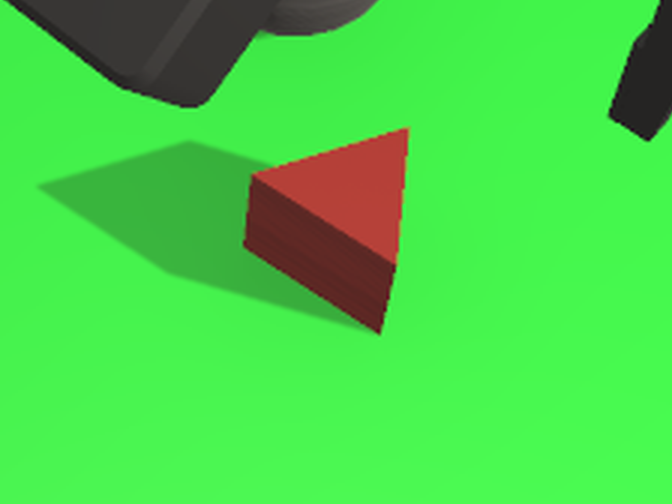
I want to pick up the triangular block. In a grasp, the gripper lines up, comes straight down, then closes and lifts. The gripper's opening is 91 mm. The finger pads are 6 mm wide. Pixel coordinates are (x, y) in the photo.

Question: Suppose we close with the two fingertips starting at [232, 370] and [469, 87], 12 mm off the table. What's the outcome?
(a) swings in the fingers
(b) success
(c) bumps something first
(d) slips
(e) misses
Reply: b
